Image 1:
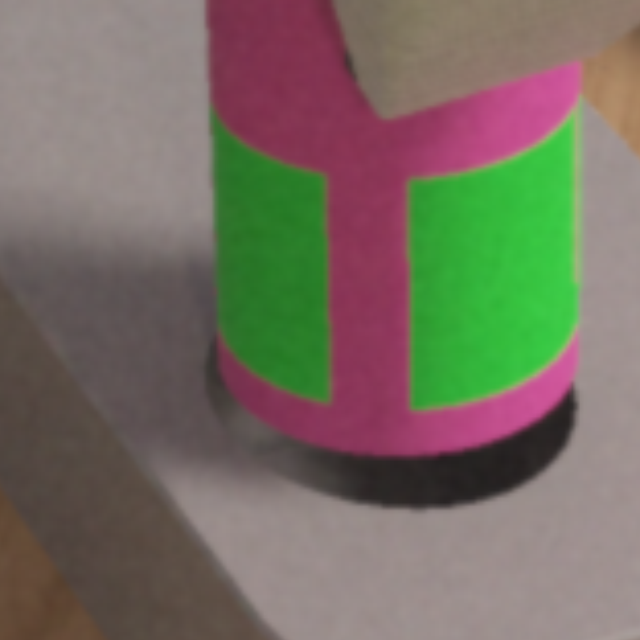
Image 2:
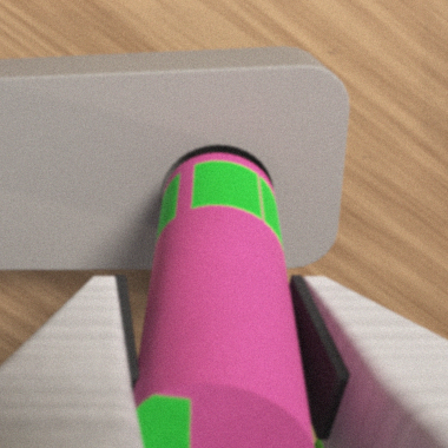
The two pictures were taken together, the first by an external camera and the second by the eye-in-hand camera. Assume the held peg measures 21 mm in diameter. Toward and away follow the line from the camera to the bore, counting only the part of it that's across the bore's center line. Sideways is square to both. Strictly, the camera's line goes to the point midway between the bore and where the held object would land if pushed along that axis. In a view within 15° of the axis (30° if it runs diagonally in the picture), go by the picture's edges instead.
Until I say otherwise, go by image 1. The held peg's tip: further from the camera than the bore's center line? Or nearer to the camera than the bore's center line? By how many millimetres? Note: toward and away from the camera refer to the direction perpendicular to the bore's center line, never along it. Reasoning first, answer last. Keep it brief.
Image 1: leading end at [397, 352], bore at [390, 386]
Image 2: leading end at [218, 201], bore at [216, 196]
Let g be the gap along the axis, d the offset away from image 1's camera, and s the offset to the right in image 1
s ≈ 0.1 mm
In image 1 it looks 2.1 mm out along the axis: 0.77 g + 0.63 d = 2.1
In image 2 it looks 1.1 mm out along the axis: 0.46 g - 0.68 d - 0.56 s = 1.1
Solving: g = 2.7 mm, d = 0.1 mm
So: 0.1 mm further
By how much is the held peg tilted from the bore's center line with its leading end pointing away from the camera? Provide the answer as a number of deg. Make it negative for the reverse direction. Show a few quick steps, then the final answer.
Leading end at [397, 352]
10 mm back along its center line: [395, 209]
If it were straight, that would be at [417, 219]
The difference has a component of 7.9 px further from the camera
At about 10.48 px/mm, that's 7.9 / 10.48 = 0.8 mm
Its tail end leans asin(0.8 / 10) = 5° that way, so its leading end points nearer to the camera
So: -5
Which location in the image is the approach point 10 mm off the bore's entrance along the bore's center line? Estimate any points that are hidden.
[410, 255]
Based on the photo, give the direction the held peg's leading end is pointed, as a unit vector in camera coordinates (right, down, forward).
[0.10, 0.84, 0.54]
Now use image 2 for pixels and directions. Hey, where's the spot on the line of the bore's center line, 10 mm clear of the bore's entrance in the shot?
[223, 220]
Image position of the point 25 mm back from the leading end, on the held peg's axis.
[217, 282]
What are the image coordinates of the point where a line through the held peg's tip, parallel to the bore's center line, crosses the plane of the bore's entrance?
[216, 195]
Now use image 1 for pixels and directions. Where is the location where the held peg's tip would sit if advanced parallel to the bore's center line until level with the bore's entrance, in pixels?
[392, 386]
